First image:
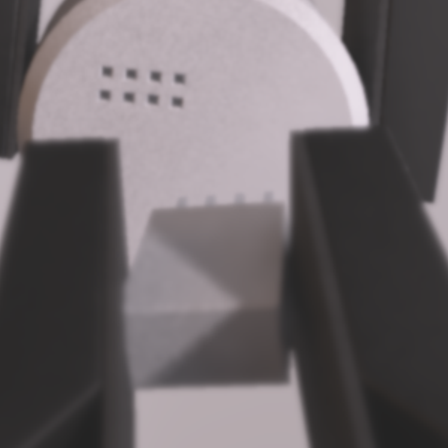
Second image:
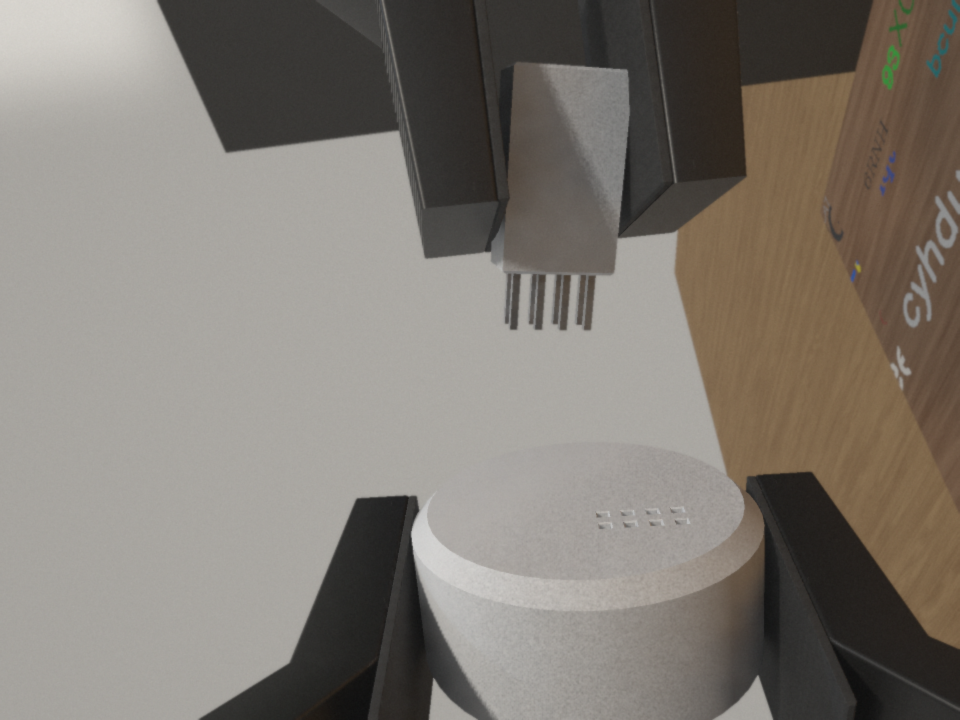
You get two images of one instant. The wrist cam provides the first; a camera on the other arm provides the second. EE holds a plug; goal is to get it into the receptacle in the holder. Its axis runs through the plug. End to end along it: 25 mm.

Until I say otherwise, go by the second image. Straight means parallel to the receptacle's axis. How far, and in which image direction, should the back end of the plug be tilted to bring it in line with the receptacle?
8° to the left
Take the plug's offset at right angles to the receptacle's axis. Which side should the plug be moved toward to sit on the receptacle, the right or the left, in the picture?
right
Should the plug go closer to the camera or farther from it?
Closer
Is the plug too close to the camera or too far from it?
Too far
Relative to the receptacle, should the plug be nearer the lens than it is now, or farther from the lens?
Nearer
